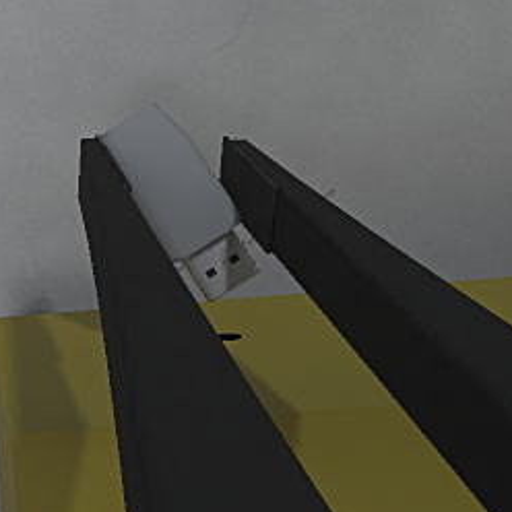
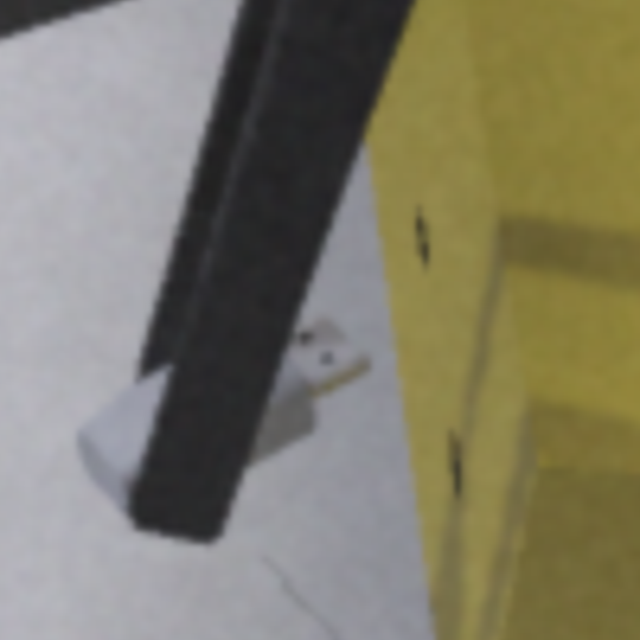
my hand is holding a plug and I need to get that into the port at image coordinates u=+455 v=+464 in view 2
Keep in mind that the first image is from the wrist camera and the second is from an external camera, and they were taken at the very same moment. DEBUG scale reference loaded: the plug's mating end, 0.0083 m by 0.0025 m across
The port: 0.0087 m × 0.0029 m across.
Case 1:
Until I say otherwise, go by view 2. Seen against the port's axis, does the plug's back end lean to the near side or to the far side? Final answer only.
Near side

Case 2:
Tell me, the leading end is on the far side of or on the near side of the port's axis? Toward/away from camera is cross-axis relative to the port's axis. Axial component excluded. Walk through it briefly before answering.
View 2: leading end at [348, 342], port at [455, 464]
View 1: leading end at [234, 286], port at [211, 338]
Let g be the gap along the axis, d the offset away from view 2's camera, and s the offset downward in view 2
s ≈ -10.6 mm
In view 2 it looks 10.7 mm out along the axis: 0.98 g + 0.17 d = 10.7
In view 1 it looks 3.3 mm across the axis (right is positive): 0.61 d - 0.79 s = 3.3
Solving: g = 12.4 mm, d = -8.3 mm
=> Near side

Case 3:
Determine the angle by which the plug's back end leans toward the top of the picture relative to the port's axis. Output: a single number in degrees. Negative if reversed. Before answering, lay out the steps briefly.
Leading end at [348, 342]
20 mm back along its center line: [165, 439]
If it were straight, that would be at [135, 327]
The difference has a component of 109.8 px toward the bottom of the picture
At about 10.96 px/mm, that's 109.8 / 10.96 = 10.0 mm
Its back end leans asin(10.0 / 20) = 30° that way, so its leading end points toward the top of the picture
=> -30
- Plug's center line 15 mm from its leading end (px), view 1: [172, 192]
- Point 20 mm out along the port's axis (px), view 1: [205, 207]
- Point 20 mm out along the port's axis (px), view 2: [246, 450]
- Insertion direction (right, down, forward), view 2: [0.98, 0.09, 0.16]
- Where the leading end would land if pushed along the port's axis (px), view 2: [478, 351]
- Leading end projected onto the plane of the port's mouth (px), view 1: [238, 373]

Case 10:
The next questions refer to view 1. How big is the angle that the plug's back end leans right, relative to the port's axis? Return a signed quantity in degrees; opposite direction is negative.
-30

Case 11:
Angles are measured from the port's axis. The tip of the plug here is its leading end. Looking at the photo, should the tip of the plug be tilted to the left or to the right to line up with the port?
To the left.
